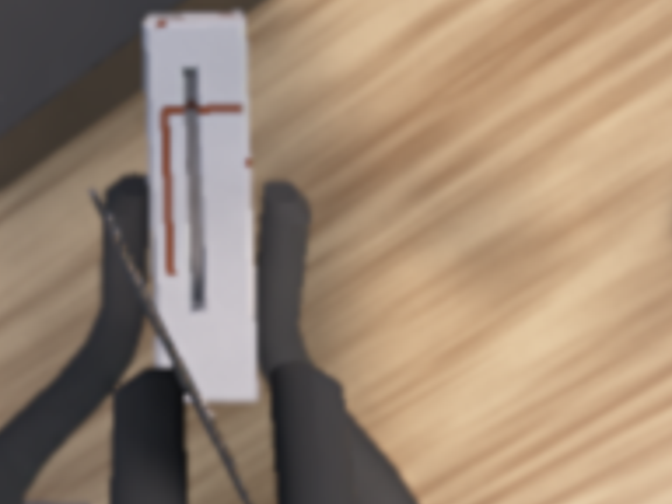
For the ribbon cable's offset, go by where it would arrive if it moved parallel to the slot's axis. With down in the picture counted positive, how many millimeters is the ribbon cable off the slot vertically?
7 mm

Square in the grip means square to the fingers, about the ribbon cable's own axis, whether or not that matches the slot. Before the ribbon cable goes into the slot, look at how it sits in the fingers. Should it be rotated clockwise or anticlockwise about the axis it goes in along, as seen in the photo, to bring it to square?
It should be rotated clockwise.

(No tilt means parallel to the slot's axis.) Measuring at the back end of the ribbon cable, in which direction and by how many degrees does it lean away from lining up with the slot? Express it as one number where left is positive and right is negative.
-9°

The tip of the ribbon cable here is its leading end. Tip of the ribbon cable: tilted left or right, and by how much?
Left by 9°

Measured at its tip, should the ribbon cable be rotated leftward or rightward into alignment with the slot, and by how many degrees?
Rightward, 9°

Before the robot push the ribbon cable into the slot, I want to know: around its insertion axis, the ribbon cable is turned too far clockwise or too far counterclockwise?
Too far counterclockwise

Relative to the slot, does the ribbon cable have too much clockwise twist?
No.

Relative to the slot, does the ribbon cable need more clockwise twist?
Yes.

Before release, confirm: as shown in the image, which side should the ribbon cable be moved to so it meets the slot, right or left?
Right

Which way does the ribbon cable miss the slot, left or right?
left
